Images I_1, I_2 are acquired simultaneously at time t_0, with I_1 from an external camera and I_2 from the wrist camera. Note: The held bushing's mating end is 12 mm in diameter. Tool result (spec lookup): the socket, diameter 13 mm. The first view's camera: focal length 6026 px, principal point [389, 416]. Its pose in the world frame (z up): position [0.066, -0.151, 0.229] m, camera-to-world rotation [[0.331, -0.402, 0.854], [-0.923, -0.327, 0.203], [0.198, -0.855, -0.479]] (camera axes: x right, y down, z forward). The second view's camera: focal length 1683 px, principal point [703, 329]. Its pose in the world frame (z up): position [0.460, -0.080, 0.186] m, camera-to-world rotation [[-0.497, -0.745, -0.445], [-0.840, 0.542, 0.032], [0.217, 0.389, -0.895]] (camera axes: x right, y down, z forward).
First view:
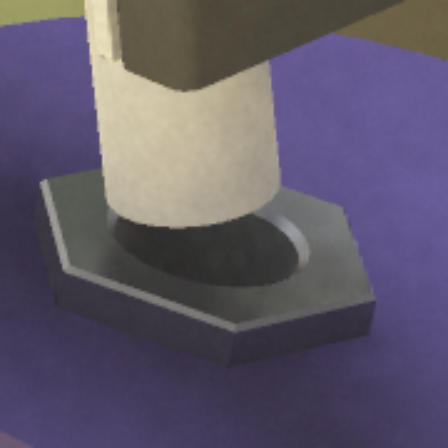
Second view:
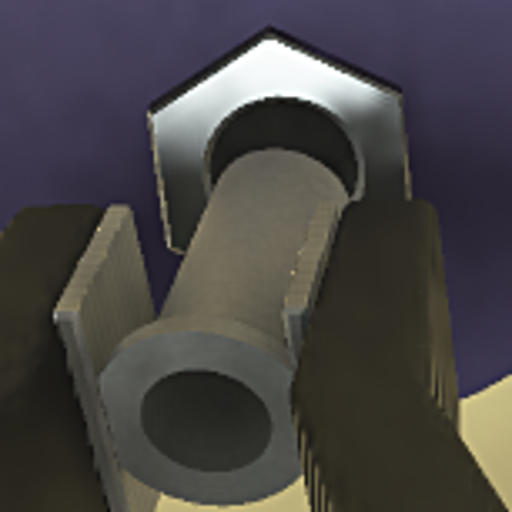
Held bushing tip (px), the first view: [193, 188]
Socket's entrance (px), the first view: [208, 235]
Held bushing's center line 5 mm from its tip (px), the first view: [186, 122]
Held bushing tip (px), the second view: [283, 209]
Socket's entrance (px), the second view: [284, 173]
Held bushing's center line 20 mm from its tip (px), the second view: [236, 339]
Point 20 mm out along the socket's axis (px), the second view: [283, 250]
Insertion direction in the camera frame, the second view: [-0.22, -0.39, 0.90]
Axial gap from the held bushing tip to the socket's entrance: 4 mm
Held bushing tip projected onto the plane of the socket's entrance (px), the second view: [283, 195]
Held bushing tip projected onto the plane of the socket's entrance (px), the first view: [182, 238]
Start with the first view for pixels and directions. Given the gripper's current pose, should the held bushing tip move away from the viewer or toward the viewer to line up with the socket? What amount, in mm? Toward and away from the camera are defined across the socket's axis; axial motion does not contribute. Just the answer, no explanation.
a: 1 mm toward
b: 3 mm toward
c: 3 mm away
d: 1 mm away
d
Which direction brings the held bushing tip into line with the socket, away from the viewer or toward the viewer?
Away
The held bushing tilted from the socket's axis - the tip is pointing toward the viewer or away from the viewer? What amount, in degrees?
0°
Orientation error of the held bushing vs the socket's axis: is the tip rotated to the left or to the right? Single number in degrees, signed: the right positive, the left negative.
16
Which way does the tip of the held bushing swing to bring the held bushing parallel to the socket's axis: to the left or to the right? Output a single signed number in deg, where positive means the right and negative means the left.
-16
